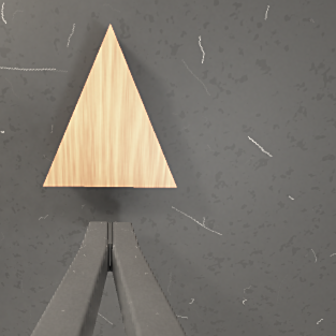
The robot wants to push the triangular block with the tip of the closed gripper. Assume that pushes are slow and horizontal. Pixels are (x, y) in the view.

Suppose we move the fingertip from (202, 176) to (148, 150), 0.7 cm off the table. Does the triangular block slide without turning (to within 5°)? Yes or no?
No
